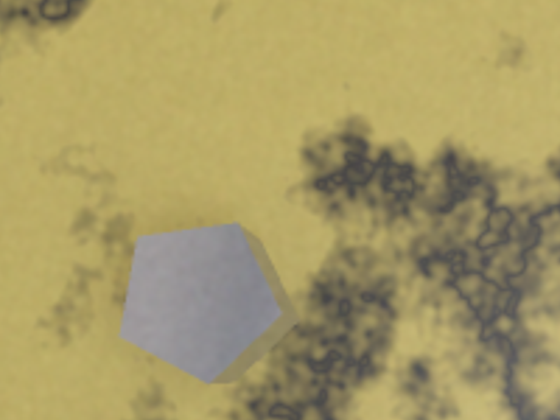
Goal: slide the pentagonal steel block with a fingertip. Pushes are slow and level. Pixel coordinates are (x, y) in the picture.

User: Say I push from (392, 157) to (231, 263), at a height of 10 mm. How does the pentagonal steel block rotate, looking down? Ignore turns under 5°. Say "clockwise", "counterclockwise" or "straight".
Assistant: counterclockwise

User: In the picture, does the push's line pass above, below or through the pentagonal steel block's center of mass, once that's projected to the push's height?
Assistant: Above it

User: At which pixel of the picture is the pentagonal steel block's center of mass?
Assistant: (211, 303)

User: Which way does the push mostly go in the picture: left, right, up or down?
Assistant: left
